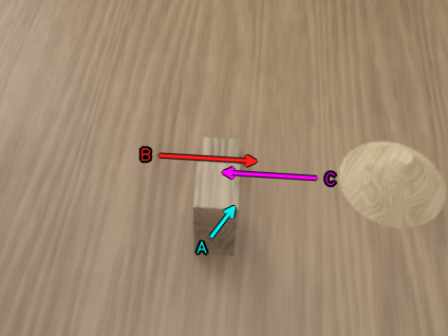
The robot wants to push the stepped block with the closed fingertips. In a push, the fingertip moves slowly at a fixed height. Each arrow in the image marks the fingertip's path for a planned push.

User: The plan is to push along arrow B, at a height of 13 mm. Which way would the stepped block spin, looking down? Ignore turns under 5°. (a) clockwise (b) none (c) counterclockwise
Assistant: a

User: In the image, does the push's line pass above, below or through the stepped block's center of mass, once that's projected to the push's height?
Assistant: Above it

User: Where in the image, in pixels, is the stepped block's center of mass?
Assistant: [217, 198]

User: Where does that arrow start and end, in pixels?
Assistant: From [160, 155] to [254, 161]
